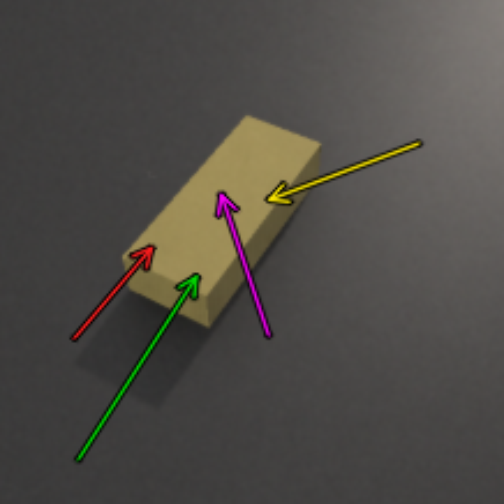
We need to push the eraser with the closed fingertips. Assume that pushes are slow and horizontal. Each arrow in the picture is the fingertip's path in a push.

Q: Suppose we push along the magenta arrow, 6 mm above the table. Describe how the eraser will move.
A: It slides, and turns clockwise by about 30° (seen from above).
